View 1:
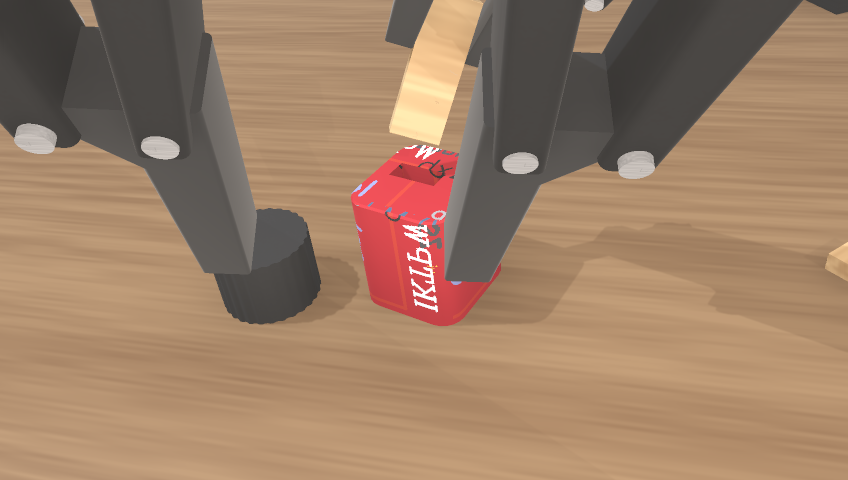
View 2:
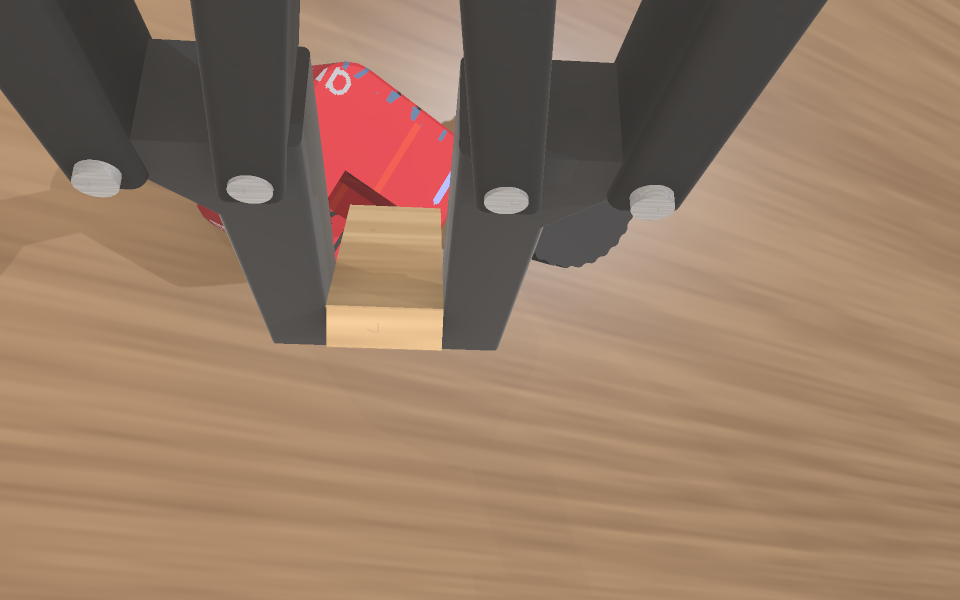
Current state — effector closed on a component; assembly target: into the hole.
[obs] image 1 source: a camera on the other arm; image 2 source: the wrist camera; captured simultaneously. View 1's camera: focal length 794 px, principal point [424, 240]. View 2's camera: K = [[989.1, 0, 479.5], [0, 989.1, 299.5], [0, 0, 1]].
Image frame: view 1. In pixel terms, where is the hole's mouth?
[417, 174]

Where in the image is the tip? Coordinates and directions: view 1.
[413, 136]

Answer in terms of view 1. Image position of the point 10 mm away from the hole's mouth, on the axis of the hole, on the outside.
[413, 146]

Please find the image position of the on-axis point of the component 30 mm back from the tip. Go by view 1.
[442, 40]

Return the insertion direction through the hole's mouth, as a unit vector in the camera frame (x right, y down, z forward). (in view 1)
[0.11, 0.79, 0.60]

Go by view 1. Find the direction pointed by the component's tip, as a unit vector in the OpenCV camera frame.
[-0.28, 0.88, 0.38]

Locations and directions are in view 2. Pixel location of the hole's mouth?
[370, 211]

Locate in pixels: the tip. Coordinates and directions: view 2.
[395, 223]

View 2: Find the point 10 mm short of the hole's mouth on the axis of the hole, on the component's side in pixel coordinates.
[390, 217]

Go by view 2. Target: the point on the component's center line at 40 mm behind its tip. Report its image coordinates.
[385, 317]

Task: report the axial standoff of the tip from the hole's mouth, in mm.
13 mm

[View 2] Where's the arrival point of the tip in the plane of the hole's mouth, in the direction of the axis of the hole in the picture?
[368, 215]

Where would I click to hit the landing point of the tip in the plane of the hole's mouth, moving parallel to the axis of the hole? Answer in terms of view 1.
[418, 172]

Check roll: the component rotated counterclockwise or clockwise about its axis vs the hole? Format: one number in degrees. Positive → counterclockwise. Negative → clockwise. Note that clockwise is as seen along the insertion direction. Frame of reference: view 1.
34.6

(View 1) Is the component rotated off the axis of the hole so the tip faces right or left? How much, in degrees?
Left, 23.5°

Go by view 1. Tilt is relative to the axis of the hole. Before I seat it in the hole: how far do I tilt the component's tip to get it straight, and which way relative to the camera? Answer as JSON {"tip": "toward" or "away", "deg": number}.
{"tip": "away", "deg": 12.4}

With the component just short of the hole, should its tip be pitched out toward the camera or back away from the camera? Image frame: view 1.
Back away from the camera

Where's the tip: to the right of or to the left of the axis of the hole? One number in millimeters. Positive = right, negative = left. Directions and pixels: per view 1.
0

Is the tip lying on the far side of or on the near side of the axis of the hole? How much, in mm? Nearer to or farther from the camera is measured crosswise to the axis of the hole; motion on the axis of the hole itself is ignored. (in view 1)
Far side, 1 mm

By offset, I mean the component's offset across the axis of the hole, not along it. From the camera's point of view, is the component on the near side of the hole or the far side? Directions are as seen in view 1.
The far side.
